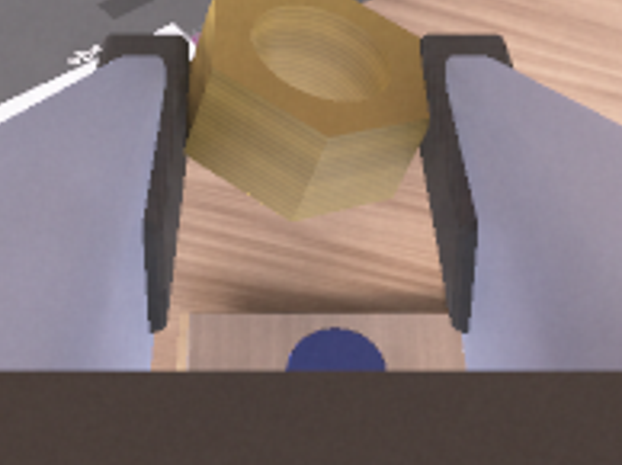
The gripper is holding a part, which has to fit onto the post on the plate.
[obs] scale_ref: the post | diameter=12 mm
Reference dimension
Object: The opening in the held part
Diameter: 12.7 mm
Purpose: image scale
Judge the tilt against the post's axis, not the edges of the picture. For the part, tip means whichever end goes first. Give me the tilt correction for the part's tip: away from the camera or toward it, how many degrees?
Away from the camera, 9°

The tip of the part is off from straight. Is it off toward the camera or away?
toward

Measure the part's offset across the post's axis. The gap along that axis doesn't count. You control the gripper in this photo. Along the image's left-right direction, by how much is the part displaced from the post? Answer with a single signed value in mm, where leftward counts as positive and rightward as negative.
+5.8 mm

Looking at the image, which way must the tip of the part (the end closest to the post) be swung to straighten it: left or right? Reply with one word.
right
